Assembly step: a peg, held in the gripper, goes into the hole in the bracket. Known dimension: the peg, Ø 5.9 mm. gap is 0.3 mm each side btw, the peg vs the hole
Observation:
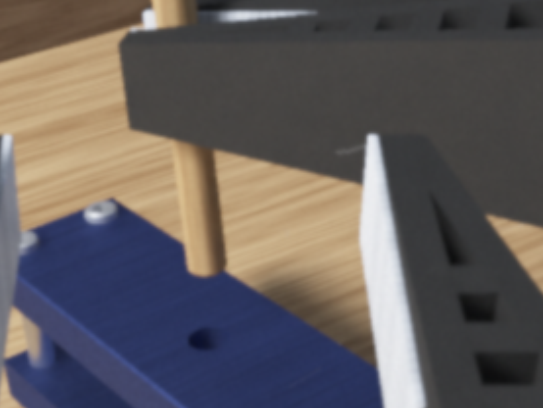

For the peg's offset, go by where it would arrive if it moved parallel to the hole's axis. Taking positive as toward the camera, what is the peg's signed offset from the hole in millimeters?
-2 mm
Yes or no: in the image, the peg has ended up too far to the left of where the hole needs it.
No
